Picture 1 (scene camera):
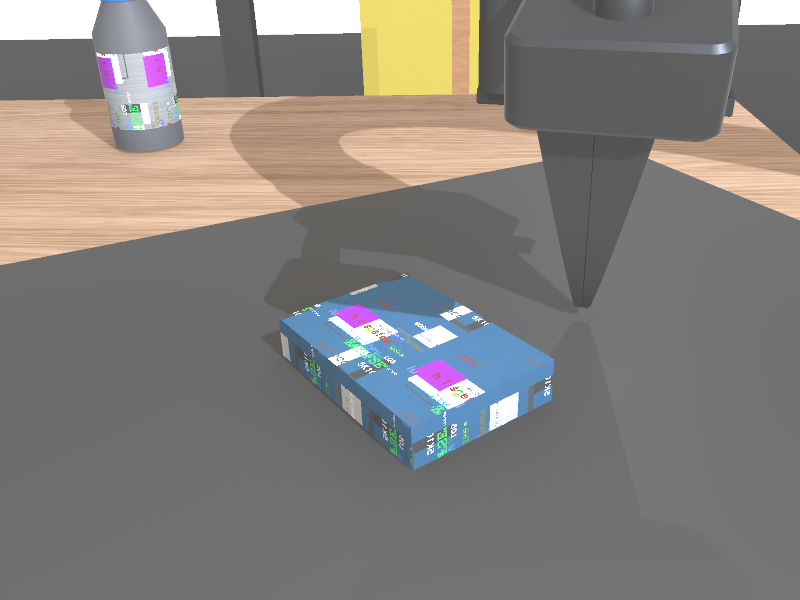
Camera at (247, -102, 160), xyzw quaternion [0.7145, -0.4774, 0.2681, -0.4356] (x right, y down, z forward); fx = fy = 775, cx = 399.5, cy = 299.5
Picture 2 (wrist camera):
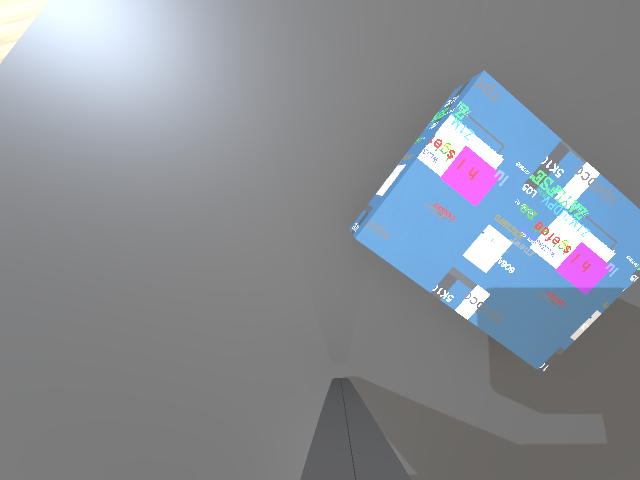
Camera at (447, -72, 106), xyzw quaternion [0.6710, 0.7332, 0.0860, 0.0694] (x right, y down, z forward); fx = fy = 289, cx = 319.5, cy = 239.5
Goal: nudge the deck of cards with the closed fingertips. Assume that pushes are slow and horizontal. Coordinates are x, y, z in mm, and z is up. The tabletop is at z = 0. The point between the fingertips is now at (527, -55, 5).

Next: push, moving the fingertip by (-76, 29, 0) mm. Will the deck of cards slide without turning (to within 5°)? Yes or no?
No
